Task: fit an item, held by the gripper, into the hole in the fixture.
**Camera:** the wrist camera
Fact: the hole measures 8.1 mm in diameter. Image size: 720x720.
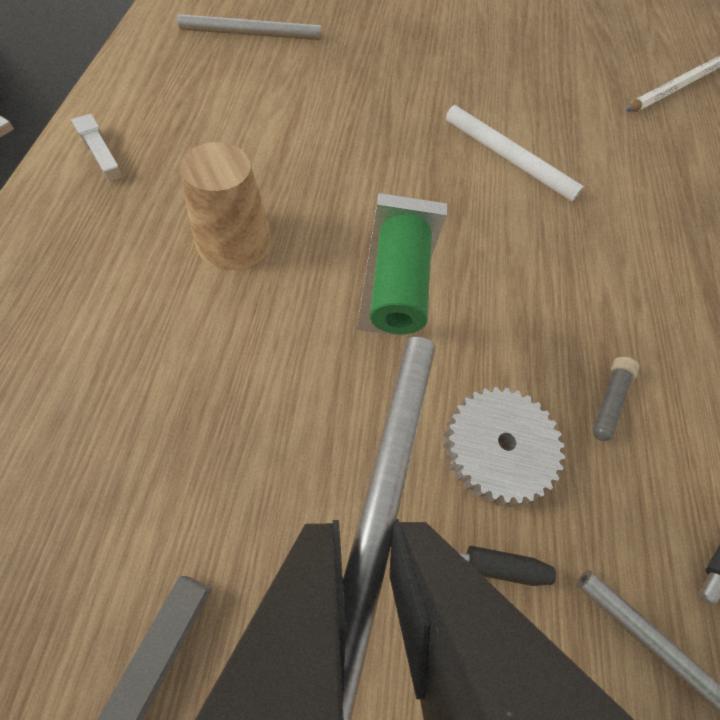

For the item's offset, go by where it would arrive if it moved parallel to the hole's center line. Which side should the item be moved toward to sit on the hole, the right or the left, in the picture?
left
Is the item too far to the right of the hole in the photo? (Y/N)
Y
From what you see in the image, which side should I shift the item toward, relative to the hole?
The left
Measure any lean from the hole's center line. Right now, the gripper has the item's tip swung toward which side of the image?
Right
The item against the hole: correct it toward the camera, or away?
away
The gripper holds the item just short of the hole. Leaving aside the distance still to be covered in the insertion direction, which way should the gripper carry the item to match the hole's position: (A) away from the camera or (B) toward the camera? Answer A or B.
A
